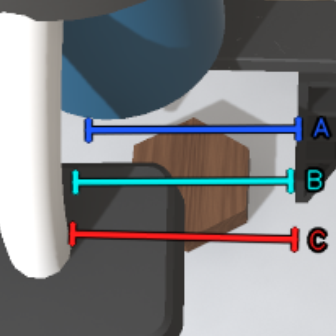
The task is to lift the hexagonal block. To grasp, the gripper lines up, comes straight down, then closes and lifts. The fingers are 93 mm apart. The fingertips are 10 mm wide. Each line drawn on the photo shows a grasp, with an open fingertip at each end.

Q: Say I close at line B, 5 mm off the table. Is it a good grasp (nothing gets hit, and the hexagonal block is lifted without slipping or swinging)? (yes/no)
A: yes
